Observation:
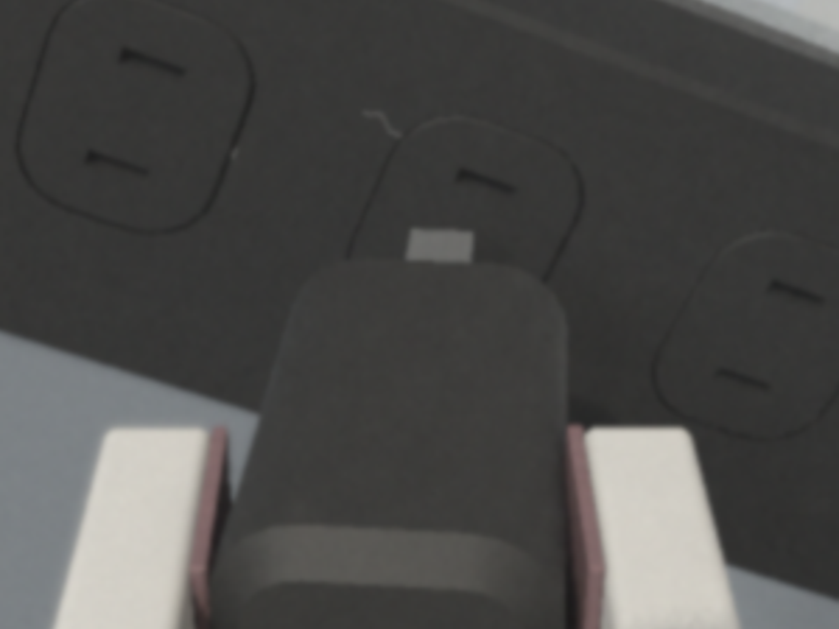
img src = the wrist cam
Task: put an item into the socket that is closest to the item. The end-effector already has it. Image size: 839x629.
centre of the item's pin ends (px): (441, 290)
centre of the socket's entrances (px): (463, 233)
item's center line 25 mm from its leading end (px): (423, 414)
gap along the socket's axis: 9 mm
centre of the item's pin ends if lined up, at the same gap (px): (464, 275)
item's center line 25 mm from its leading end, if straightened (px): (442, 435)
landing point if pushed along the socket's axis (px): (441, 247)

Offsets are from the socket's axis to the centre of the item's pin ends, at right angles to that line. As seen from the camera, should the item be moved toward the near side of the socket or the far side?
near

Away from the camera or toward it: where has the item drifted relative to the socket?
Away from it

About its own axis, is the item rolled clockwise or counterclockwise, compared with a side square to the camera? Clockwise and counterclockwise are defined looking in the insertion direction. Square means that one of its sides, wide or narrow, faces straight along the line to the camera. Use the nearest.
counterclockwise

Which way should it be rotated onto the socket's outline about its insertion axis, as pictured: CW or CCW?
CW

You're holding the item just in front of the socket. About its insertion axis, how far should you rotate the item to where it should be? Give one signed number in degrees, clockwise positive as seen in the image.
+21.7°

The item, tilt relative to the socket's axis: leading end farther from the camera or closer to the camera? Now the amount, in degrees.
5.3° farther

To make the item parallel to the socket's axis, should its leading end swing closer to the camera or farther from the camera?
closer

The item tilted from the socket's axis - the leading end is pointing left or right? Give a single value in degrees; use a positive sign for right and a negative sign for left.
3.9

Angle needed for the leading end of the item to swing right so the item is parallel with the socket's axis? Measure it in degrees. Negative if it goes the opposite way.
-3.9
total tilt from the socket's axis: 6.6°
